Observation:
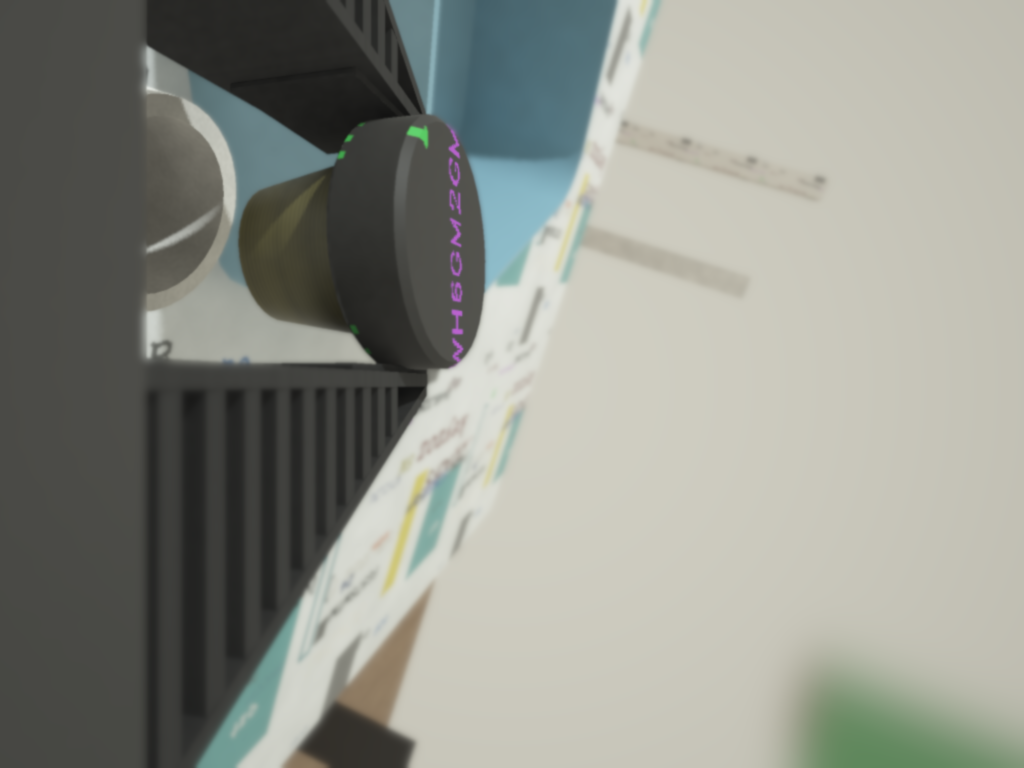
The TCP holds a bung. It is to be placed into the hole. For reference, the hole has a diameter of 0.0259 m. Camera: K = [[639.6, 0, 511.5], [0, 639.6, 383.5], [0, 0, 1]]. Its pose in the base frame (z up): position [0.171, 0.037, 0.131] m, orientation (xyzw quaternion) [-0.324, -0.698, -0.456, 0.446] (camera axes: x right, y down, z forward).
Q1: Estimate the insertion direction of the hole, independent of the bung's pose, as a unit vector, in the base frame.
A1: [0.00, 0.00, -1.00]
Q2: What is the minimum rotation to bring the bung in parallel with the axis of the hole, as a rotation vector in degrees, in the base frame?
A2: [-11, 17, 0]
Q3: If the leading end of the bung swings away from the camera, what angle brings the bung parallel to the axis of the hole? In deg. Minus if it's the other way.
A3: -3
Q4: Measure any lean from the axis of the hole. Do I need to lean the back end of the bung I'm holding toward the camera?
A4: No.
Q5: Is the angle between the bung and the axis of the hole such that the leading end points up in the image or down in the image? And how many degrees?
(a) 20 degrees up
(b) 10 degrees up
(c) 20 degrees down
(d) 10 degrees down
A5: c
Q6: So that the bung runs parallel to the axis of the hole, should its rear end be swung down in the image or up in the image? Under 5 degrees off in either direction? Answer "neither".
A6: down
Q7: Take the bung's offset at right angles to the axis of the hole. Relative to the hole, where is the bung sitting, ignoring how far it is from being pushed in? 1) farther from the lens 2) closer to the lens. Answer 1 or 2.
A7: 1
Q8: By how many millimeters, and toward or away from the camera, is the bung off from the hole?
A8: 7.4 mm away from the camera.
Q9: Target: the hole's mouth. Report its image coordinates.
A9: [160, 209]
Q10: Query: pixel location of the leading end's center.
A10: [281, 255]
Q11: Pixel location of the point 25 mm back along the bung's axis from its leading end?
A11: [435, 247]
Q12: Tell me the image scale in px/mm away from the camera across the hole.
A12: 5.4
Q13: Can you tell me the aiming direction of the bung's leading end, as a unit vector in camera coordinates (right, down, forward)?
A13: [-0.97, 0.00, 0.25]
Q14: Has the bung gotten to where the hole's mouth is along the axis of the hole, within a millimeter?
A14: no
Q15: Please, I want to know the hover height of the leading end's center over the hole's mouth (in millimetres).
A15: 15.9 mm
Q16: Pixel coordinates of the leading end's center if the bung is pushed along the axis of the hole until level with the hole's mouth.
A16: [194, 224]
